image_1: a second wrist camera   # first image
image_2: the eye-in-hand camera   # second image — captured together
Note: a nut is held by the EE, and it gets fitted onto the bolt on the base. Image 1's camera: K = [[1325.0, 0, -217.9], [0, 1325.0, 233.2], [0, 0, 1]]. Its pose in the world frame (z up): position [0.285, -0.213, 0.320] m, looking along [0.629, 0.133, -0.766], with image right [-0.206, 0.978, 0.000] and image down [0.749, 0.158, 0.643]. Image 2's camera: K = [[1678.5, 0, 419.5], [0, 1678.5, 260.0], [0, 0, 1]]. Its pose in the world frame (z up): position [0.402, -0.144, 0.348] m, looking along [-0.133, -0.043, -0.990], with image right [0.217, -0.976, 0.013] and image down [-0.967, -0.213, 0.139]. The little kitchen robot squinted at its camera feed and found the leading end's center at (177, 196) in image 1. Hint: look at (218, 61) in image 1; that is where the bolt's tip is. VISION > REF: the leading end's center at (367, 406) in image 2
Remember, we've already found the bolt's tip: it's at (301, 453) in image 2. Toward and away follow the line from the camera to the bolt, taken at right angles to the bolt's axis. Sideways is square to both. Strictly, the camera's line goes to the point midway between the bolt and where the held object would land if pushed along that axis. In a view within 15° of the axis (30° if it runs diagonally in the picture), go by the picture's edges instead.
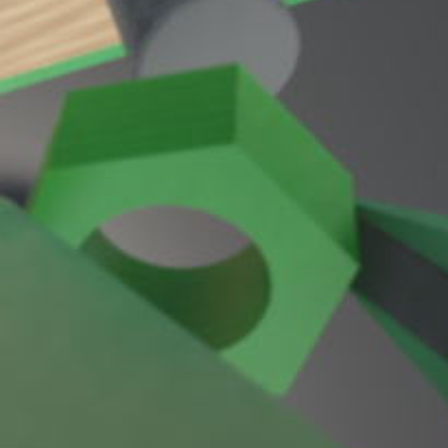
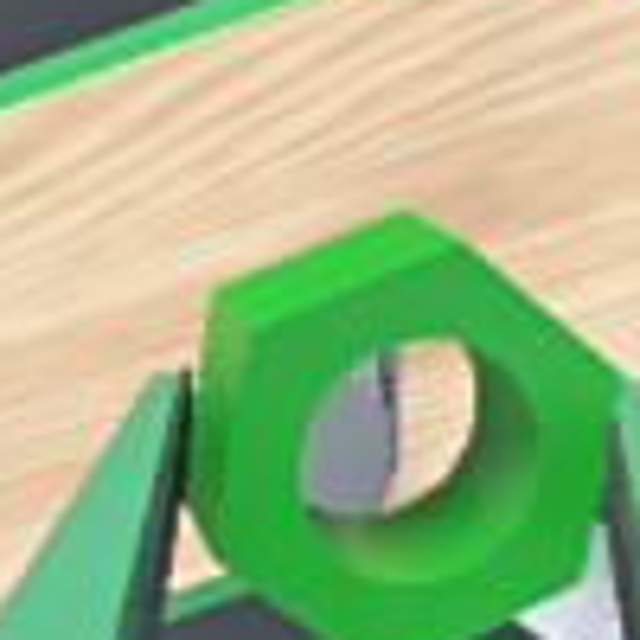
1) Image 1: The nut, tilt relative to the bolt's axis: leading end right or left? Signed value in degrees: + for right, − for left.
+13
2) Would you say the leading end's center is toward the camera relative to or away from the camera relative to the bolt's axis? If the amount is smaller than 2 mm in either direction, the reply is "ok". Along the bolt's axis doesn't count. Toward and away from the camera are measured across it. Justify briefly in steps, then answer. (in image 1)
Image 1: leading end at (177, 196), bolt at (218, 61)
Image 2: leading end at (367, 406), bolt at (301, 453)
Let g be the gap along the axis, d the offset away from image 1's camera, and s the offset to the right in image 1
s ≈ -10.0 mm
In image 1 it looks 12.2 mm out along the axis: 0.6 g + 0.8 d + 0.04 s = 12.2
In image 2 it looks -5.3 mm out along the axis: 0.26 g - 0.73 d + 0.63 s = -5.3
Solving: g = 15.5 mm, d = 4.1 mm
So: away
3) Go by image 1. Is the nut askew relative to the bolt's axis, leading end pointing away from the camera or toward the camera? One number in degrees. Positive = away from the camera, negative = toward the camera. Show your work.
Leading end at (177, 196)
10 mm back along its center line: (172, 246)
If it were straight, that would be at (198, 253)
The difference has a component of 12.3 px toward the camera
At about 6.7 px/mm, that's 12.3 / 6.7 = 1.8 mm
Its tail end leans asin(1.8 / 10) = 10° that way, so its leading end points away from the camera
So: +10
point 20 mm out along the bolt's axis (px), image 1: (264, 162)
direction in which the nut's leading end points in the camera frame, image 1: [0.28, -0.57, 0.77]
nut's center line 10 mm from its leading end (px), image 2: (399, 439)
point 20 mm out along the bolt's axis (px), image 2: (288, 510)
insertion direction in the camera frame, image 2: [-0.01, -0.14, 0.99]
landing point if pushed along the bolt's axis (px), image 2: (370, 371)
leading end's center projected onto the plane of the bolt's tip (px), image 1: (149, 118)
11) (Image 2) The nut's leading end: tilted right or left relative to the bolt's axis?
left
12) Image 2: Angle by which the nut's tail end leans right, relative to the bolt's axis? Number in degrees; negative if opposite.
+16
